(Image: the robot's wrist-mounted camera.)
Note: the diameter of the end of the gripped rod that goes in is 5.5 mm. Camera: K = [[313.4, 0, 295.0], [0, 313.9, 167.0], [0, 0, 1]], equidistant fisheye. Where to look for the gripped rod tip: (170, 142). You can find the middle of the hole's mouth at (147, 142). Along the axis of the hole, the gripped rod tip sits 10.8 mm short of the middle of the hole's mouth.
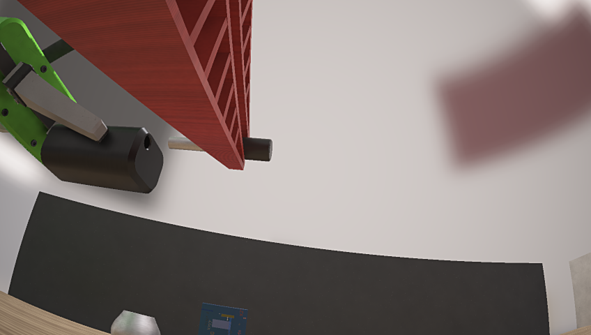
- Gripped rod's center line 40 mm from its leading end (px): (259, 149)
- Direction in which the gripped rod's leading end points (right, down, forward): [-0.99, -0.09, 0.05]
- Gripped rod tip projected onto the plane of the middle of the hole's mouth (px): (149, 141)
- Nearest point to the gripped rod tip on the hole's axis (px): (168, 143)
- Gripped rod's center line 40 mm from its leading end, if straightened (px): (259, 149)
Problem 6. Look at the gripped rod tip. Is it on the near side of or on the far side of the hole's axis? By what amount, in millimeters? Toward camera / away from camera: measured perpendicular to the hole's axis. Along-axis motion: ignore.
Far side, 1.8 mm
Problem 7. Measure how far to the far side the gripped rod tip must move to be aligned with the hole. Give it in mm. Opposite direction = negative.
-1.8
